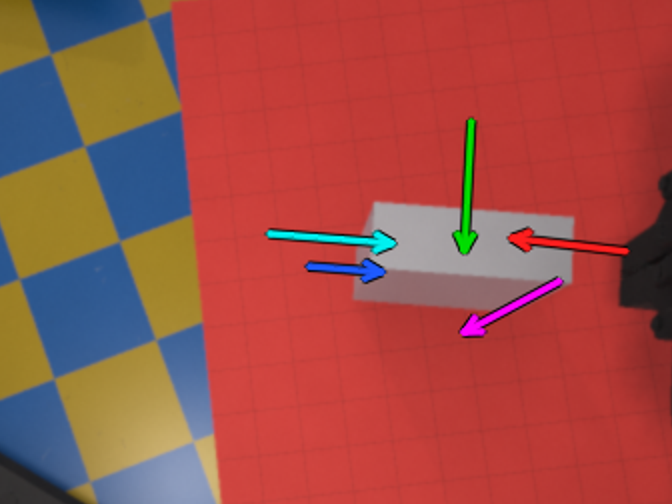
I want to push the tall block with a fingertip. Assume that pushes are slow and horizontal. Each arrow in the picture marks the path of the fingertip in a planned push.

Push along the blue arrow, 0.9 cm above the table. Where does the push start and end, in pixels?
From (309, 266) to (381, 271)

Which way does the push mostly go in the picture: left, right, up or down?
right

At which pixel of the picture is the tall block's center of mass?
(450, 263)

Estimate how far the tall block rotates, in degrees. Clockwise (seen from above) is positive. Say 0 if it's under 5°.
0
